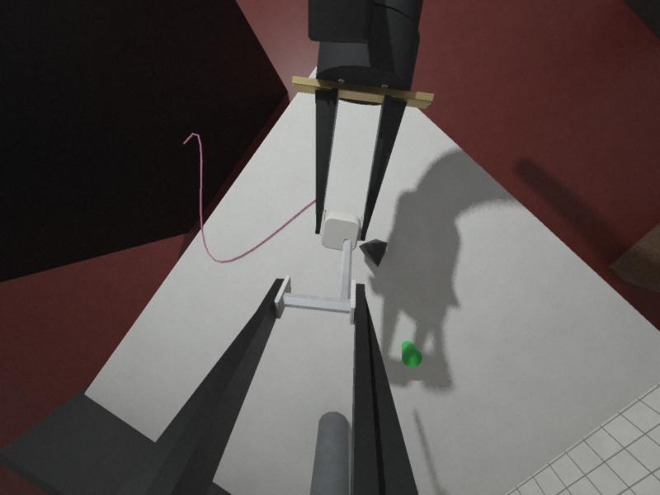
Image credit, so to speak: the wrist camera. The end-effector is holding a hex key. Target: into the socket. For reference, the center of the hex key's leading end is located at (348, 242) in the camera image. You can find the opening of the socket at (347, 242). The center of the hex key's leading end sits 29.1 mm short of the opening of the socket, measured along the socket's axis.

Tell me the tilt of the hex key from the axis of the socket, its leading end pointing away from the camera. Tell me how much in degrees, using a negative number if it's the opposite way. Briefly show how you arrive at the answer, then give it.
If it were straight, the hex key would be seen about 24° from end-on
It's seen about 21° from end-on
Its tail end leans 24 - 21 = 3° nearer to the camera, so its leading end points further from the camera
Answer: 3

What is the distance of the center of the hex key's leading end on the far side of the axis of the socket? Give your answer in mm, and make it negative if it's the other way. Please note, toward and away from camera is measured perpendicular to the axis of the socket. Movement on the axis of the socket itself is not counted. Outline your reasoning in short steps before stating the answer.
Leading end at (348, 242), socket at (347, 242)
Gap along the axis ≈ 29.1 mm
Pushed straight in, it lands at (349, 229)
Its miss has a component of 13.2 px nearer to the camera
Scale that way ≈ 1.05 px/mm
Offset = 13.2 / 1.05 = 12.6 mm
Answer: -12.6

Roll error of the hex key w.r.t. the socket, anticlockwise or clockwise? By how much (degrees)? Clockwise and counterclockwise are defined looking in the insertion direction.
Can't tell exactly from this view: somewhere between 18 degrees clockwise and 16 degrees anticlockwise. A closer look or another angle would help.

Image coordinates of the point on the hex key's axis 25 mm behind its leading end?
(347, 256)

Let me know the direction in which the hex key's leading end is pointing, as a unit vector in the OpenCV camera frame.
[0.09, -0.38, 0.92]

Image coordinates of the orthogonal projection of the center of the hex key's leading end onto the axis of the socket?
(345, 257)
